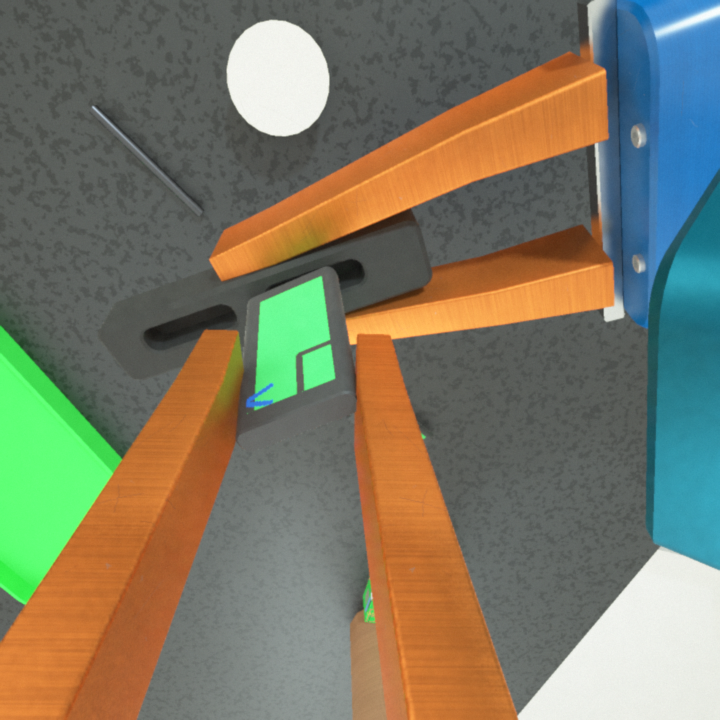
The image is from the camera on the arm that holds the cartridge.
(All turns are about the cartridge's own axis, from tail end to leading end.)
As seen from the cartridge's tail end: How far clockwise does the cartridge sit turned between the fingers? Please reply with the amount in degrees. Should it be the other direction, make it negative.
-24
